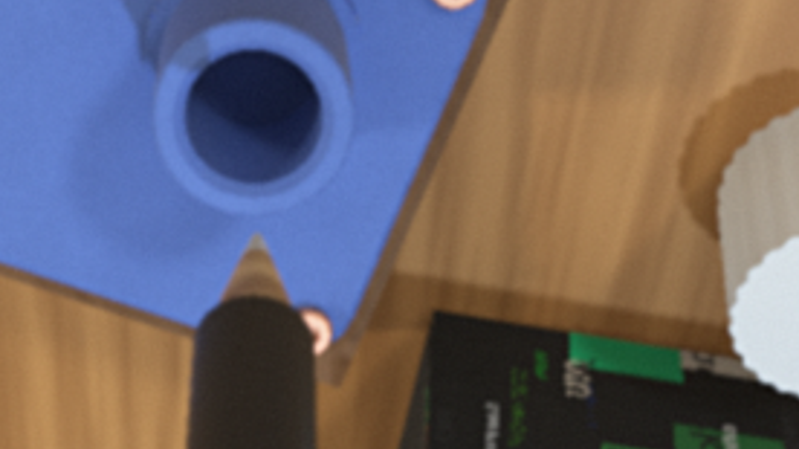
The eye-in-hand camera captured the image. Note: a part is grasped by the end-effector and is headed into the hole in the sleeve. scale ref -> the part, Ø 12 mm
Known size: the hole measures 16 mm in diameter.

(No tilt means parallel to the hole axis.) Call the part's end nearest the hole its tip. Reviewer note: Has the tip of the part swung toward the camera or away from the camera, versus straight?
The tip has swung 7° toward the camera.

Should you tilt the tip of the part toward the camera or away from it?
away

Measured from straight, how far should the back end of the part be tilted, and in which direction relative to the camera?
7°, toward the camera

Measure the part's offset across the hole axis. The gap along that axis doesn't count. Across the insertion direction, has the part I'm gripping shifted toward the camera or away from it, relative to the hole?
It has shifted away from the camera.

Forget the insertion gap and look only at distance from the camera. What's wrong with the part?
Too far from the camera.

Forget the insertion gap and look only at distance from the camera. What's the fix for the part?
Move it toward the camera.
